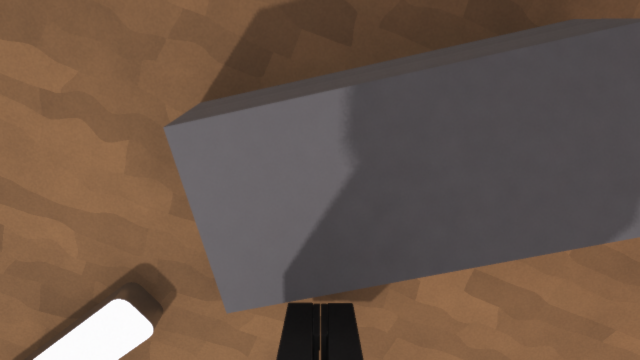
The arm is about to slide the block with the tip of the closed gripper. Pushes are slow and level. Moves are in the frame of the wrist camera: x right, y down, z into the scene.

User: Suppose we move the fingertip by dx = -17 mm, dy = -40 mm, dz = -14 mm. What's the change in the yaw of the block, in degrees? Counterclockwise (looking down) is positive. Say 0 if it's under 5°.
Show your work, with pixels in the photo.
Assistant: The push goes from [320, 326] to [264, 207].
In the photo, it goes mostly up.
The center of mass is at [404, 162].
The push's line passes left of the center of mass.
Pushing up, left of the center of mass, turns it clockwise.
Answer: -25

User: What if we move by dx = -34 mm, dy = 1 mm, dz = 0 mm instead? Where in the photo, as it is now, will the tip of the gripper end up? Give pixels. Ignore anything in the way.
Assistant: [217, 328]

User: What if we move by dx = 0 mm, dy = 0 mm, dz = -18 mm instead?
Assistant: [320, 346]

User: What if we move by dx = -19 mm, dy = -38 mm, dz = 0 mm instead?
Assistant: [263, 210]

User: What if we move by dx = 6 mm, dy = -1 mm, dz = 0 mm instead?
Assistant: [338, 324]
